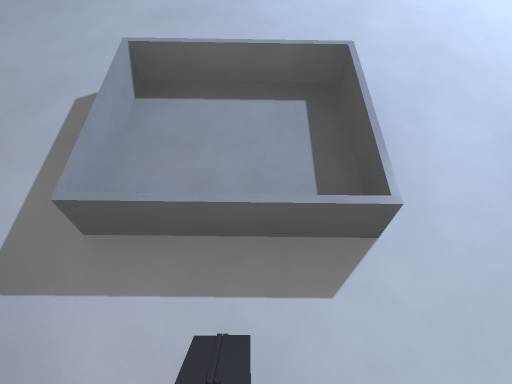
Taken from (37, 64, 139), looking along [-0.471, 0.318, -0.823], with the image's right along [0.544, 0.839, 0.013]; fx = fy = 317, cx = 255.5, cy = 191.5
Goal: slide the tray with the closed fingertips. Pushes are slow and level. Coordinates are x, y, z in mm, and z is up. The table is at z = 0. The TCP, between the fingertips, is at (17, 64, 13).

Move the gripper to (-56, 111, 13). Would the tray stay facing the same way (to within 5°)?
Yes.
